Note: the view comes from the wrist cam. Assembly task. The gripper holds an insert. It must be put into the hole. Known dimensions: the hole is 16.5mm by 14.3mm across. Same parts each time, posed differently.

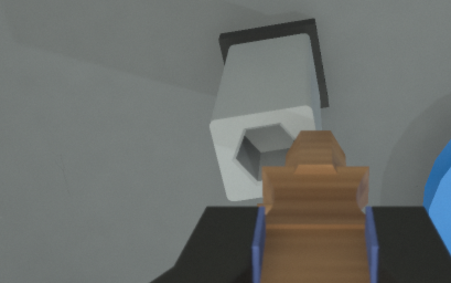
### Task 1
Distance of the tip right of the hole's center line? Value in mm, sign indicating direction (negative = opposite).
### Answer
+11.4
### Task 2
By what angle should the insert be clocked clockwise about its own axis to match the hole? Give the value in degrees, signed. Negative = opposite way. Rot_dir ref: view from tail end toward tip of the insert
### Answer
-9
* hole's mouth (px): (268, 155)
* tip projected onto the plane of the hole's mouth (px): (315, 147)

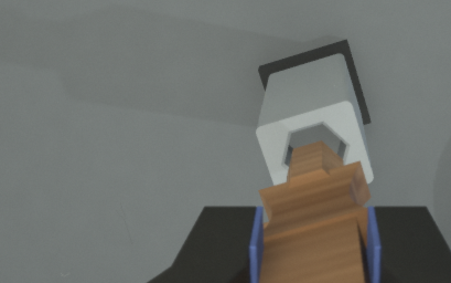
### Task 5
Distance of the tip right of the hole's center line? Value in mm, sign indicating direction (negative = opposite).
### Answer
-0.1
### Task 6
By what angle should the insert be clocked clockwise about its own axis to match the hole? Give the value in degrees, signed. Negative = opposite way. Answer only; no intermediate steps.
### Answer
0
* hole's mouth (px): (315, 155)
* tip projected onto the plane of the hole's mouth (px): (314, 155)

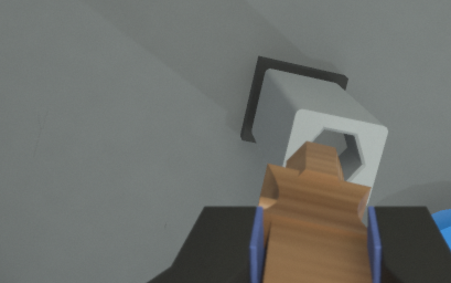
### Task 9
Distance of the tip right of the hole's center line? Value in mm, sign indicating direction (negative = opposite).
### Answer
-7.1
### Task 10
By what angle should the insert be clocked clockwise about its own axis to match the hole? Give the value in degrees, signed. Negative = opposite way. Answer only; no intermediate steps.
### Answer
+1
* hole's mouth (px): (333, 159)
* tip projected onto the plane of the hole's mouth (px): (306, 153)

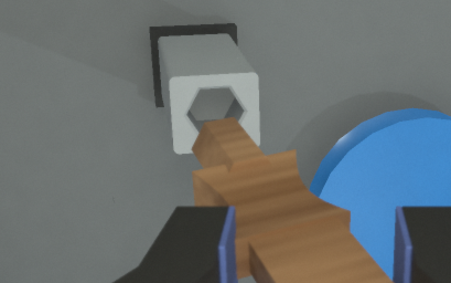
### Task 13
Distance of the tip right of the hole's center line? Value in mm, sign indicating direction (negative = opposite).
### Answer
-1.8
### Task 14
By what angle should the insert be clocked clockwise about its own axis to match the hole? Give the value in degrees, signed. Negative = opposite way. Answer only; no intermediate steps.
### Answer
+3
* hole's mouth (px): (215, 113)
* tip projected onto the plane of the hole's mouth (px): (201, 95)

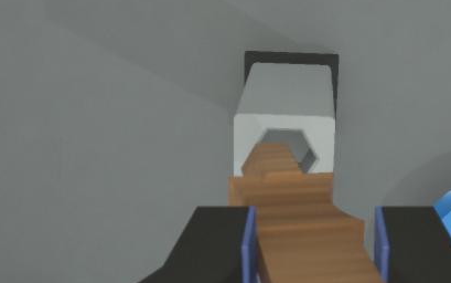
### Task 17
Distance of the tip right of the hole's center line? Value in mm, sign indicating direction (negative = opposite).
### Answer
-3.1
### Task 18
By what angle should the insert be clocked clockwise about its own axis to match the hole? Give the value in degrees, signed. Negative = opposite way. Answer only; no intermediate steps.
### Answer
+1
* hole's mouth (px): (283, 158)
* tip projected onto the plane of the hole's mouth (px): (271, 155)

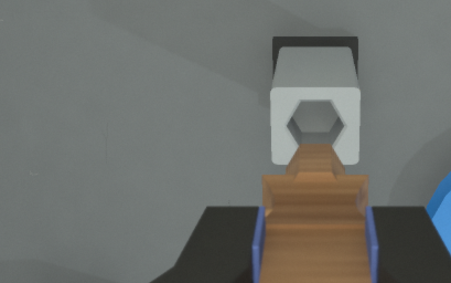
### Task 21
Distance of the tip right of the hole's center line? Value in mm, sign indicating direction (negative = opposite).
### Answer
0.0
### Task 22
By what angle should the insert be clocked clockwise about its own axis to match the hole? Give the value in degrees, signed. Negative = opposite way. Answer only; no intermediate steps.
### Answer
0
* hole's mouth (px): (315, 126)
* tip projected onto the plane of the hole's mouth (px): (315, 126)
